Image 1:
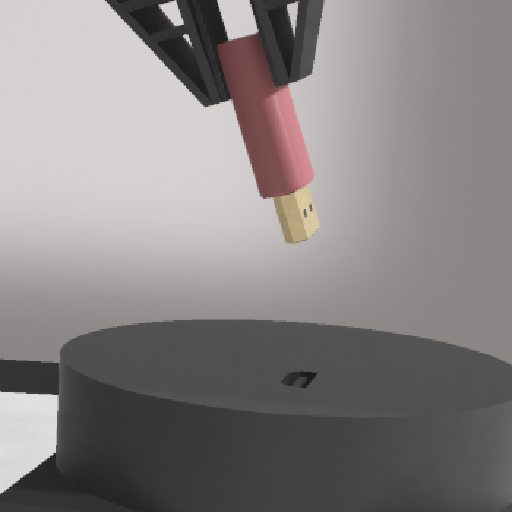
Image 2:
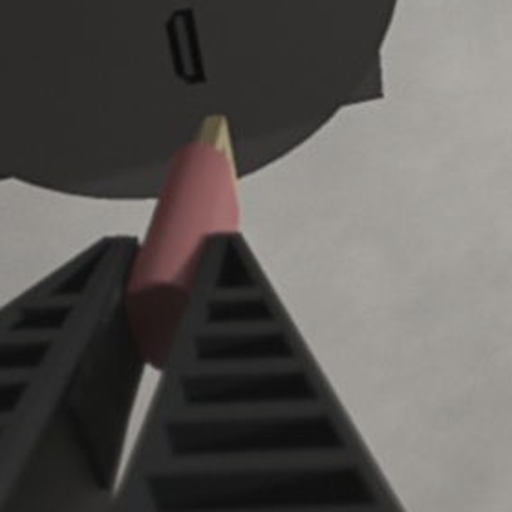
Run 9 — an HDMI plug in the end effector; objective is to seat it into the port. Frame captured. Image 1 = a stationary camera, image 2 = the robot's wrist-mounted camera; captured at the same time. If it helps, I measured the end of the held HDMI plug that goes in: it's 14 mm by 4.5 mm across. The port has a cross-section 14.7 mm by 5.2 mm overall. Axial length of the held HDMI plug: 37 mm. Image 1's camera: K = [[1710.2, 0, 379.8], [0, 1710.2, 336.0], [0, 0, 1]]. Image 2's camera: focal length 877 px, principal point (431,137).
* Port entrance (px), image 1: (298,378)
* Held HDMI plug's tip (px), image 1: (302,236)
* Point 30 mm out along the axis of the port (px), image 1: (309,219)
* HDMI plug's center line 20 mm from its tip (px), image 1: (271,129)
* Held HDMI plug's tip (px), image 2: (217,152)
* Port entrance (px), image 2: (185,48)
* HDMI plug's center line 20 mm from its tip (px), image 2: (193,238)
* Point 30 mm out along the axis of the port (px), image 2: (213,125)
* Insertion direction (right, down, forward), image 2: [-0.37, -0.47, 0.80]
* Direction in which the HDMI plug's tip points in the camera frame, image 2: [-0.03, -0.57, 0.82]
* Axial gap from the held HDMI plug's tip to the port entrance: 28 mm
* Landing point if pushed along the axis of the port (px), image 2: (191,79)
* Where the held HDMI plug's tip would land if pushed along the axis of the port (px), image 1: (292,385)

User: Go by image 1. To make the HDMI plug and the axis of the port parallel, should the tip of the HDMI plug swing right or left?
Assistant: Left

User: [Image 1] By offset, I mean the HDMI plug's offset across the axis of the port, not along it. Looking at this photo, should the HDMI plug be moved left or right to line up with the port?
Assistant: It should be moved right.

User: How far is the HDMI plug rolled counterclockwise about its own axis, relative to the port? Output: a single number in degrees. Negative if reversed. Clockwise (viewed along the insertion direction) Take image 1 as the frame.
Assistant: 0

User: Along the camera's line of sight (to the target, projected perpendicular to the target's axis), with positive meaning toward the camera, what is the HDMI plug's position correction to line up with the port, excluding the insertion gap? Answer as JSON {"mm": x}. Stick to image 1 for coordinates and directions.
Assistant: {"mm": -6}

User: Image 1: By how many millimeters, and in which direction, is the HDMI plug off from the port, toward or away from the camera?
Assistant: 6 mm toward the camera

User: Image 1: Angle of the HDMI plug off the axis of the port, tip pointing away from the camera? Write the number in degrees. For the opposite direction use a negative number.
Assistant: +1
